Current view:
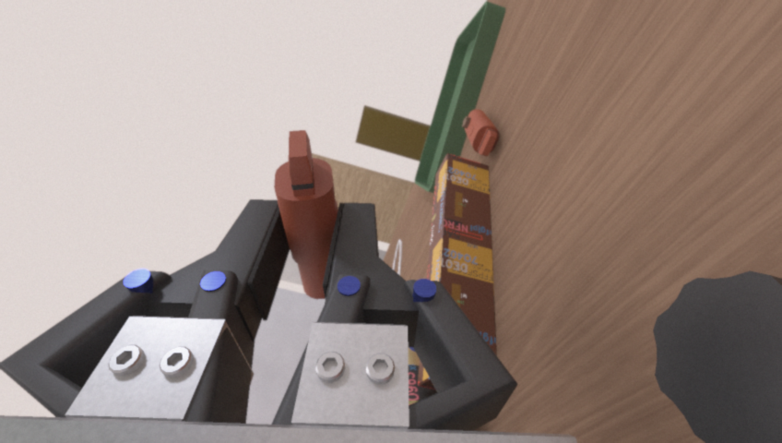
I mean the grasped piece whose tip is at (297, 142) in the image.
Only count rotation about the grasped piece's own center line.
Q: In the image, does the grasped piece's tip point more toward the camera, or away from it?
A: Toward
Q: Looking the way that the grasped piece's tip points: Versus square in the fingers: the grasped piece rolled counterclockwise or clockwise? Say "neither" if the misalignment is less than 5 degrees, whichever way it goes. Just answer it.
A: Clockwise
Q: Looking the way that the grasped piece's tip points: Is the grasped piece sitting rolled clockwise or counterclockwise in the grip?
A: Clockwise
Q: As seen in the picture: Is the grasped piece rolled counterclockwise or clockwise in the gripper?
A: Counterclockwise
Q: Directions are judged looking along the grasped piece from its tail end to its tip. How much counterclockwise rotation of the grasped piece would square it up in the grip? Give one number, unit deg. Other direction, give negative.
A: 12.8
